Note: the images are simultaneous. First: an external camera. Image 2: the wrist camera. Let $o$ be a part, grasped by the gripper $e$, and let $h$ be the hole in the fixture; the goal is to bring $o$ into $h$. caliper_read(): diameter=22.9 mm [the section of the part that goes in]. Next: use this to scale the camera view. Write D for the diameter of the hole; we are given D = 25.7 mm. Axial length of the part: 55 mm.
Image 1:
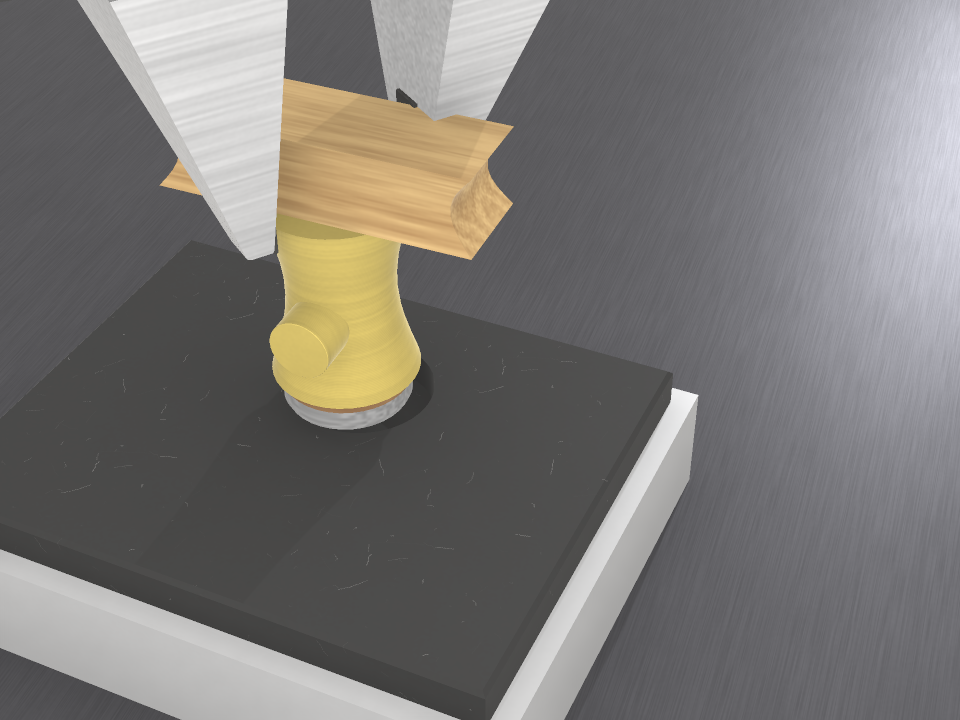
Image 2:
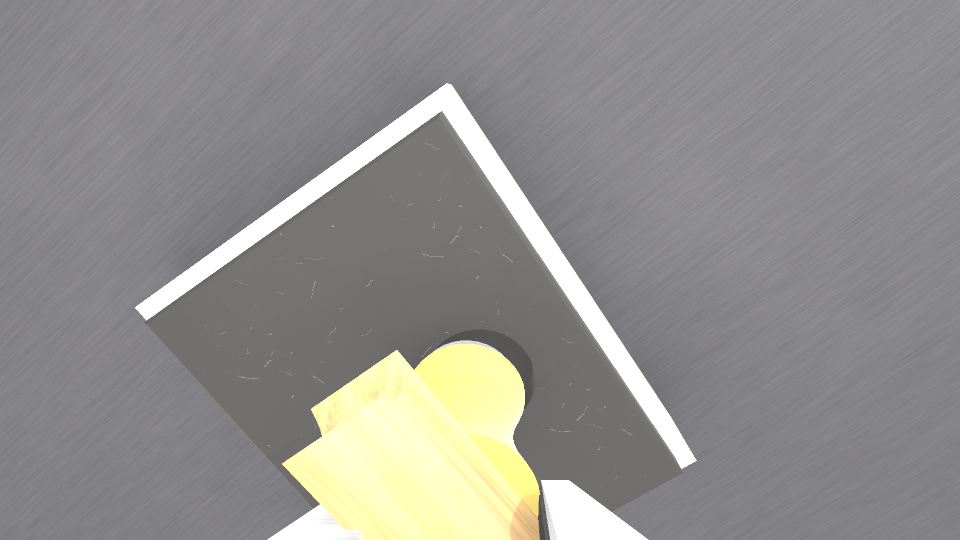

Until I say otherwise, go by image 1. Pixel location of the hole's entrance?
(362, 385)
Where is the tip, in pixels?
(349, 389)
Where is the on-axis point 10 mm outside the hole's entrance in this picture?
(359, 341)
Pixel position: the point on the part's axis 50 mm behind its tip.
(331, 144)
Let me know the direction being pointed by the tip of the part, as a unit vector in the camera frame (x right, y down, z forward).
[0.00, 0.78, 0.62]
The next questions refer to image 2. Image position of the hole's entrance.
(479, 381)
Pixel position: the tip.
(466, 384)
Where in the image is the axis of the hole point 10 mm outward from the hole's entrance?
(479, 403)
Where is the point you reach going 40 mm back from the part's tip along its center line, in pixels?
(461, 499)
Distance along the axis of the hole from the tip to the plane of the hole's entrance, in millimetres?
0.7 mm
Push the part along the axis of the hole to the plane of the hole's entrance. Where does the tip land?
(466, 382)
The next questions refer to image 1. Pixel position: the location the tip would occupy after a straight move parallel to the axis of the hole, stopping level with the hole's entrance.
(349, 392)
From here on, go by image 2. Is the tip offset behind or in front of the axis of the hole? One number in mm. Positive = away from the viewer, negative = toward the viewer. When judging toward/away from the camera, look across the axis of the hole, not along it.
0.5
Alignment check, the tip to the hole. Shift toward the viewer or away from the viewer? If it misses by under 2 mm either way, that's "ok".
ok
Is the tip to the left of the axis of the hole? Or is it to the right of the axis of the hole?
Left
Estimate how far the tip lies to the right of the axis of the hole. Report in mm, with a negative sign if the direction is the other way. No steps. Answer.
-2.9
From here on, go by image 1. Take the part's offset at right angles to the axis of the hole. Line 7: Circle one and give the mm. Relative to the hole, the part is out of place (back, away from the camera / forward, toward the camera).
Forward, toward the camera, 1.6 mm
